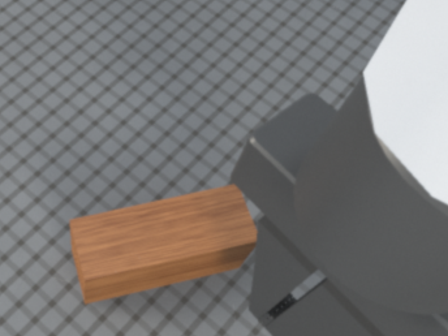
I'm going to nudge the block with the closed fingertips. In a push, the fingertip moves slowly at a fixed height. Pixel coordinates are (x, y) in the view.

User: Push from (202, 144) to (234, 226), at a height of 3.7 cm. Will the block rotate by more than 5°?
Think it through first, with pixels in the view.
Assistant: In the view, it goes mostly down.
The center of mass is at (159, 245). Projected to the push's height, it's at (162, 235).
The push's line passes right of the center of mass.
Pushing down, right of the center of mass, turns it clockwise.
Answer: Yes
